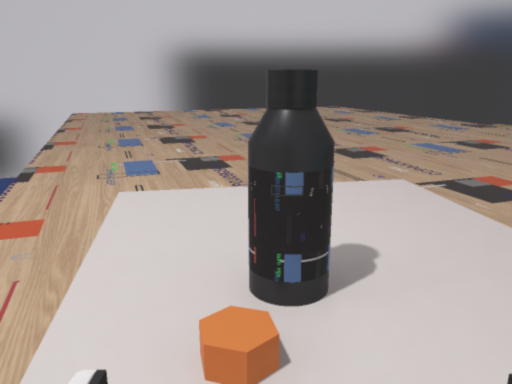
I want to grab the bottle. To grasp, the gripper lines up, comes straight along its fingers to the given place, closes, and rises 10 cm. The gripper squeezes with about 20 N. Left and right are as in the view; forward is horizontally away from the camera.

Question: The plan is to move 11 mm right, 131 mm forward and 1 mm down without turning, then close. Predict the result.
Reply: A finger catches its edge, and pushes it aside.
